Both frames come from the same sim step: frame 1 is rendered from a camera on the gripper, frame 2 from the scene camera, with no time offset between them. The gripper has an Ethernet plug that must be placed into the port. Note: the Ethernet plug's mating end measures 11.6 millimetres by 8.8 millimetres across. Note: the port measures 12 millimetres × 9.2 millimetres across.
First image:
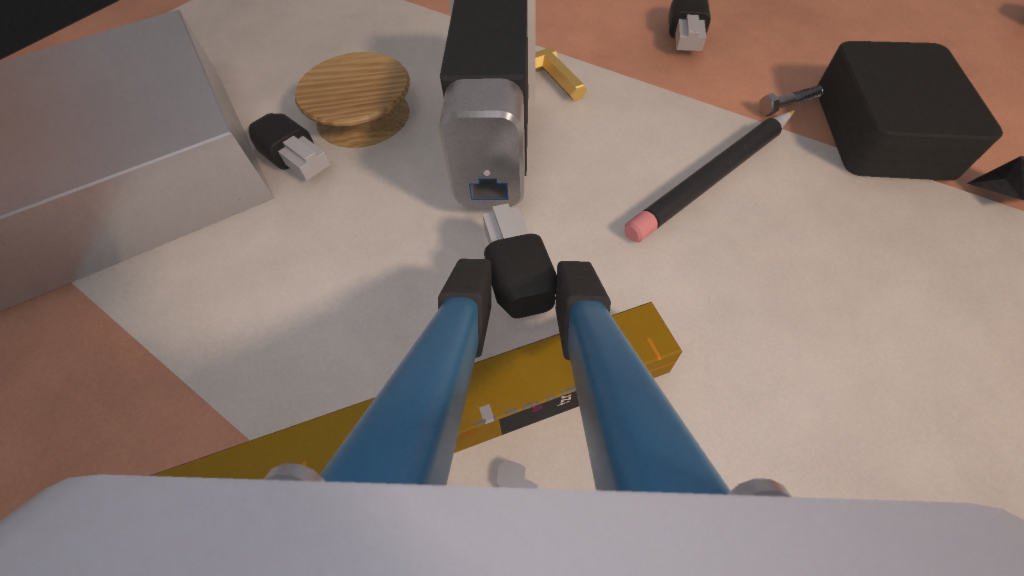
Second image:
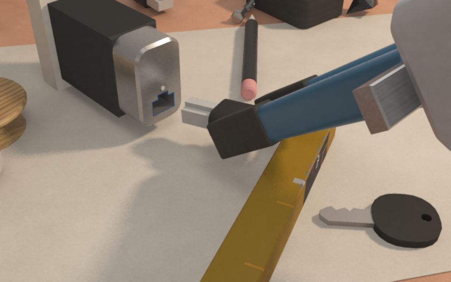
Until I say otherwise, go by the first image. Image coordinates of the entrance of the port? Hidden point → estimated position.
(488, 191)
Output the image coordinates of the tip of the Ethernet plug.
(500, 217)
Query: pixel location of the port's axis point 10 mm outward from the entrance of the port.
(487, 214)
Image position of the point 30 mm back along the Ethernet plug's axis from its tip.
(526, 288)
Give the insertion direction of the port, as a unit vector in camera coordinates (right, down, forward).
[0.03, -0.84, 0.54]
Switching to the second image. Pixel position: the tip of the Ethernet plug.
(188, 110)
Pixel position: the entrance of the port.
(163, 104)
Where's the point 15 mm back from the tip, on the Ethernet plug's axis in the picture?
(217, 117)
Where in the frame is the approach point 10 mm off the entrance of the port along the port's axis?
(178, 113)
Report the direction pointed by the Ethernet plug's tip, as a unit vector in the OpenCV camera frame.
[-0.88, -0.23, 0.41]
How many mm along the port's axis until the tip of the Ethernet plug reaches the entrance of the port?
11.6 mm
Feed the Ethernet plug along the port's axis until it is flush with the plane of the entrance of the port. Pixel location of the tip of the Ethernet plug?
(171, 99)
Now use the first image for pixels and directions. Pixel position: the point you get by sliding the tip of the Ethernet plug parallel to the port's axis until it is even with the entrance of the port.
(502, 190)
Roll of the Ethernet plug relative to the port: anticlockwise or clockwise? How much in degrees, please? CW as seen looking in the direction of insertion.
clockwise, 2°
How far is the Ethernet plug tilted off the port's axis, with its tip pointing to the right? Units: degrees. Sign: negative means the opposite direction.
-16
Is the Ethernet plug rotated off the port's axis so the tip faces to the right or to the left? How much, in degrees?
left, 16°
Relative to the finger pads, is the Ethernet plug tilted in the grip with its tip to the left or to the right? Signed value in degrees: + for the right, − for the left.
-17
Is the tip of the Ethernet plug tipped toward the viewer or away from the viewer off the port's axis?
away
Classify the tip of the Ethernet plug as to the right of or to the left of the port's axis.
right
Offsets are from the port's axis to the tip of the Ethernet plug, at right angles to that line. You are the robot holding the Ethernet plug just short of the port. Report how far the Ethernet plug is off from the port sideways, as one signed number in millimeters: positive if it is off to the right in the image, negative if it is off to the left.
+4.4 mm
